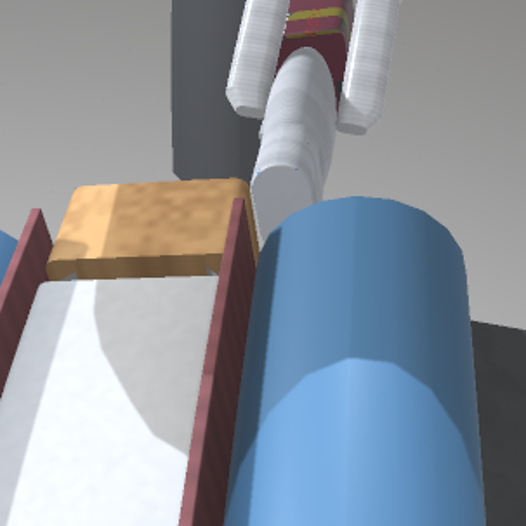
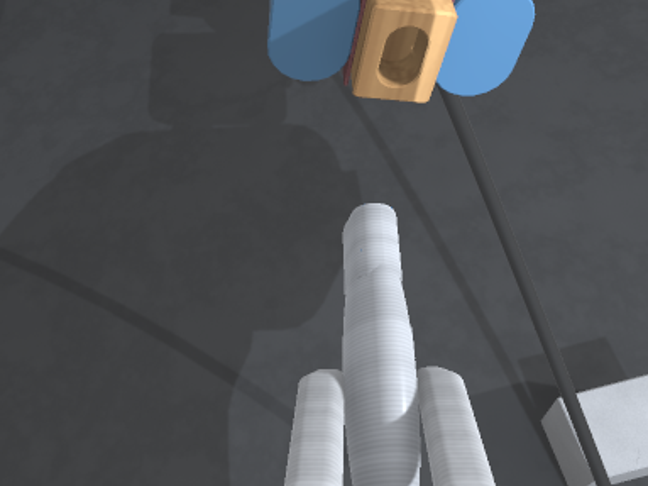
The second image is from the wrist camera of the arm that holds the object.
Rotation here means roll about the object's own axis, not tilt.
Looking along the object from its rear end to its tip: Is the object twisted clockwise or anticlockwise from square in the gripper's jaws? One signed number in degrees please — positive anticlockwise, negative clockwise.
-17.4
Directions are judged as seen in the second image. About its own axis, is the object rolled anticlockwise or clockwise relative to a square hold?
clockwise
